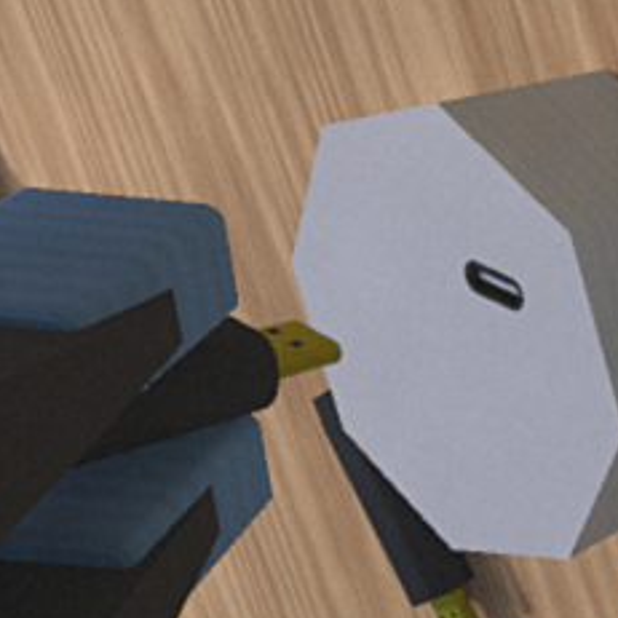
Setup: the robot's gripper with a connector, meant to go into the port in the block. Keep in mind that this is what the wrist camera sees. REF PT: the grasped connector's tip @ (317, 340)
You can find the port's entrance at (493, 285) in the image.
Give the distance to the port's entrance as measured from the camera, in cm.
16.6 cm
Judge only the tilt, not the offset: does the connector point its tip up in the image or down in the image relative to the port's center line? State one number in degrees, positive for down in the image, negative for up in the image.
3
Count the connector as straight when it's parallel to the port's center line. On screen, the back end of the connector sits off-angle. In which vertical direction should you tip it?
Down
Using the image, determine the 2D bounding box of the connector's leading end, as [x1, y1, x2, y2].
[291, 319, 343, 362]
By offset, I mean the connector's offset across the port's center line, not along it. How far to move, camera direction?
1 mm away from the camera.
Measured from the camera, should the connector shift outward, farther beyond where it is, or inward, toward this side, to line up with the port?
Outward
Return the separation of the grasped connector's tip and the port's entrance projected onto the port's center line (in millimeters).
21
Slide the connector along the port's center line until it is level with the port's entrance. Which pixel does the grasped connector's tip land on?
(497, 279)
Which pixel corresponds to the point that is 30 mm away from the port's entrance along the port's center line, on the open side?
(225, 377)
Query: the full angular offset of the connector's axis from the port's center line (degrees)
4
